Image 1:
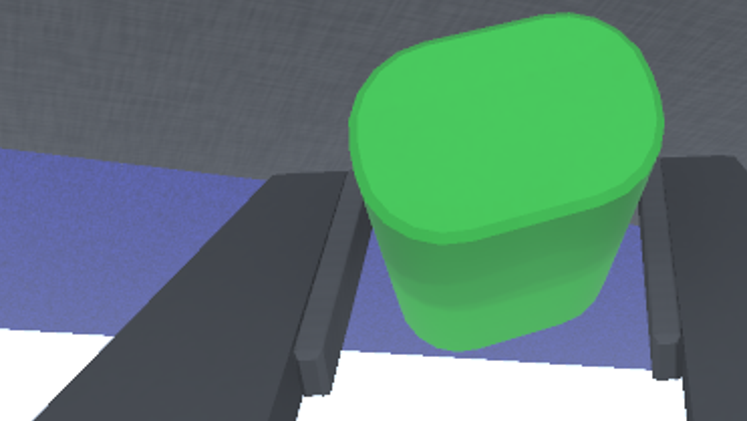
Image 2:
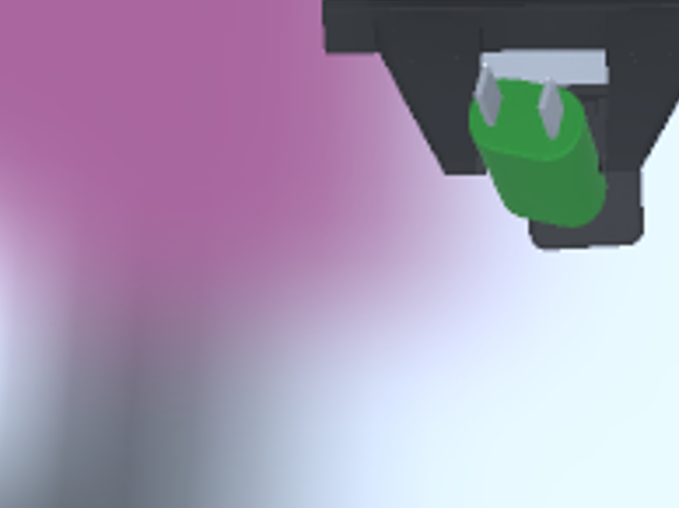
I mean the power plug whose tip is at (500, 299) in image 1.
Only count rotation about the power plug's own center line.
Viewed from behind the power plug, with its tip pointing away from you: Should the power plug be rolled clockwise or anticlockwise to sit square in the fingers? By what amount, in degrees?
clockwise, 14.8°
